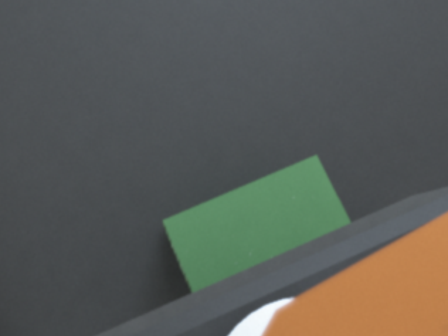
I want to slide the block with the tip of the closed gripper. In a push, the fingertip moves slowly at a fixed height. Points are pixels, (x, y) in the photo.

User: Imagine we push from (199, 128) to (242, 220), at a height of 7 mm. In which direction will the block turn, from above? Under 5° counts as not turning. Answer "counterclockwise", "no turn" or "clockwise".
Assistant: no turn

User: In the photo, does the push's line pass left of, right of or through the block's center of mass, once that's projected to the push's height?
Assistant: Through it

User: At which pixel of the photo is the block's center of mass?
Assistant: (251, 230)
